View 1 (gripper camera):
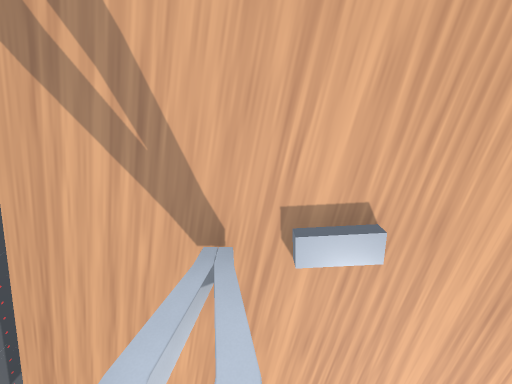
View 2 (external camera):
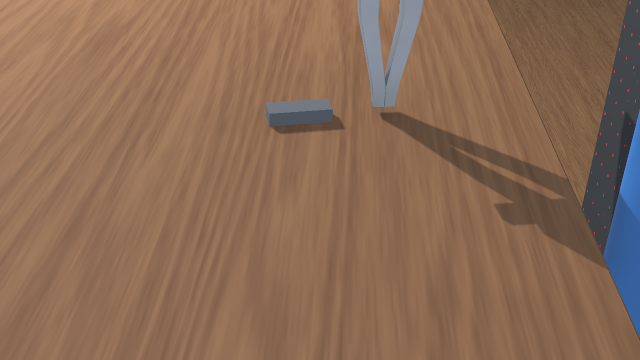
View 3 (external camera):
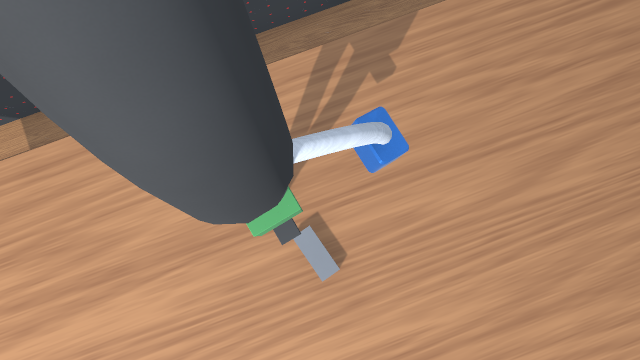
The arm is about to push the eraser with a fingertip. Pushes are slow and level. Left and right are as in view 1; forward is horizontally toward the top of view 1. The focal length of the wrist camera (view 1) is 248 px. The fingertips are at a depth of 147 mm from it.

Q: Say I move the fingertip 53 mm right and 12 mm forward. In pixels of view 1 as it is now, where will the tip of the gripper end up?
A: (308, 238)

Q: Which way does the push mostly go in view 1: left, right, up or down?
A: right

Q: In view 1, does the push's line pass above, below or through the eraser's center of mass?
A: Above it

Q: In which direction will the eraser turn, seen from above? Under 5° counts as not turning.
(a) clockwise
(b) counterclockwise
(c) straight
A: a
